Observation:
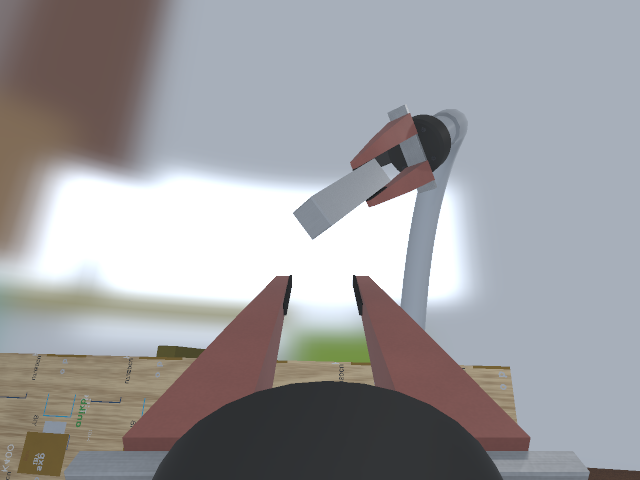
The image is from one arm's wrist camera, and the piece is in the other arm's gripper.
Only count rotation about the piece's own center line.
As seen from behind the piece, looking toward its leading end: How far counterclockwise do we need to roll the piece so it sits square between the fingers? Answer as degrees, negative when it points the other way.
+16
